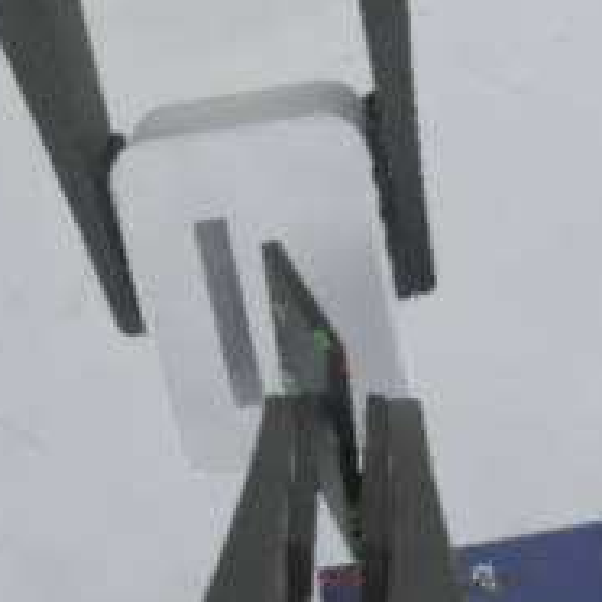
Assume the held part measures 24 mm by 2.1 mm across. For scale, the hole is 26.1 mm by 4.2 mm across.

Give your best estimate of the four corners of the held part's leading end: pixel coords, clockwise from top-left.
(259, 241), (277, 238), (304, 420), (287, 424)
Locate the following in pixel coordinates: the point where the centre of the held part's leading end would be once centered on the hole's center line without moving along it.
(223, 343)
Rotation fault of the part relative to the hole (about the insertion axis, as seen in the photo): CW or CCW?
CW
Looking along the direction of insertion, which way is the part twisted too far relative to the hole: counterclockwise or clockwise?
clockwise
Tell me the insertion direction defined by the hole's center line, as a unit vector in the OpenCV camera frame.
[0.01, -0.28, 0.96]
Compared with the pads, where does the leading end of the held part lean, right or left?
Left
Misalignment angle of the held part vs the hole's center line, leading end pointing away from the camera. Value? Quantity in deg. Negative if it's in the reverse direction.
6
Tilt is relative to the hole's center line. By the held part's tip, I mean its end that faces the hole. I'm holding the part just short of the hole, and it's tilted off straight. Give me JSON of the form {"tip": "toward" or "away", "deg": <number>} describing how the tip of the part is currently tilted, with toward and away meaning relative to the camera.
{"tip": "away", "deg": 6}
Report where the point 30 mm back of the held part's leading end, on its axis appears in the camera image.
(344, 450)
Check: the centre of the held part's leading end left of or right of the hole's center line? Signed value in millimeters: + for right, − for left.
6.6
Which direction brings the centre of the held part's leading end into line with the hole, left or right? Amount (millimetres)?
Left, 6.6 mm
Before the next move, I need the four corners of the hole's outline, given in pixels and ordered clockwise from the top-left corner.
(192, 222), (225, 216), (267, 404), (235, 408)
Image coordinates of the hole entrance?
(230, 316)
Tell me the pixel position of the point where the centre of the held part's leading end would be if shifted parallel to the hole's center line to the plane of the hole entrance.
(286, 307)
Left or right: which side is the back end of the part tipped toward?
Right
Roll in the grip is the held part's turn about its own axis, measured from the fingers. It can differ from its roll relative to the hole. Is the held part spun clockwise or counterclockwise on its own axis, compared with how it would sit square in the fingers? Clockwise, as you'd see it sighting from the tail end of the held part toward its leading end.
Counterclockwise
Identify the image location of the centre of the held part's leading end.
(282, 334)
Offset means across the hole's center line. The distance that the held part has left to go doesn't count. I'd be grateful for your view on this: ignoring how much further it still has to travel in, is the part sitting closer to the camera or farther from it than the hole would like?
closer
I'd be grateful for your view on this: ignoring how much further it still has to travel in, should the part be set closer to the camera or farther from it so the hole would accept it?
farther
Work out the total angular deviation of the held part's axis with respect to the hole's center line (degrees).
16°
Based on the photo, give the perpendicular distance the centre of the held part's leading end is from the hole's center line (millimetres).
7.1 mm
